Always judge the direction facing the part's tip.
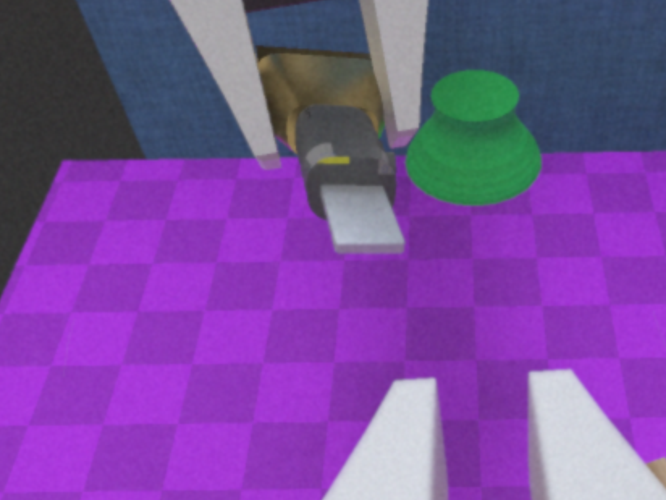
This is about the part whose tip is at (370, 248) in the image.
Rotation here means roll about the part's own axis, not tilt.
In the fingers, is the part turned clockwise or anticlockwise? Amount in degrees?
Clockwise, 11.5°

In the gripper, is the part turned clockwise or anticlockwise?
Clockwise
